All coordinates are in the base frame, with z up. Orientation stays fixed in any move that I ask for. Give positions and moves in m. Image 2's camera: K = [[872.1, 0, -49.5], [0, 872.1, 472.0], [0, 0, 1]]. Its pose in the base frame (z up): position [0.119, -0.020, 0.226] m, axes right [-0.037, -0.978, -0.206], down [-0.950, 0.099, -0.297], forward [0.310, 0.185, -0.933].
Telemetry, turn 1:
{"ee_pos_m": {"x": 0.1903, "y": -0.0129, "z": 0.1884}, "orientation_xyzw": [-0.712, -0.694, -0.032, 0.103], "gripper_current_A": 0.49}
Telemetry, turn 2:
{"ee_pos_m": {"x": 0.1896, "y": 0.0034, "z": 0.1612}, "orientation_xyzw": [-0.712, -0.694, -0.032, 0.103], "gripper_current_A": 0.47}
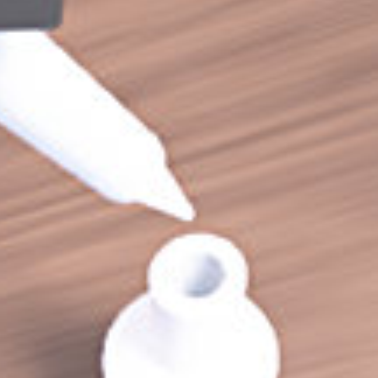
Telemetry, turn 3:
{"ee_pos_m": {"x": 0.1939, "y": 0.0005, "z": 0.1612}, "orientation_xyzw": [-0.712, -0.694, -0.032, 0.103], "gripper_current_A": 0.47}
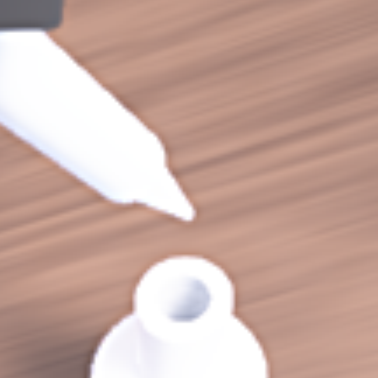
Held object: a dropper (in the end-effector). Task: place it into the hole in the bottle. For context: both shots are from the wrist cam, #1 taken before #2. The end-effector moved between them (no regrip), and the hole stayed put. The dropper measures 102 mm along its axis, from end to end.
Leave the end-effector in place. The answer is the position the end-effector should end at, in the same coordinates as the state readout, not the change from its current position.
{"x": 0.1939, "y": 0.0005, "z": 0.1612}

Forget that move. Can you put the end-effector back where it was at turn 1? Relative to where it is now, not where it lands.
{"x": -0.0036, "y": -0.0134, "z": 0.0272}
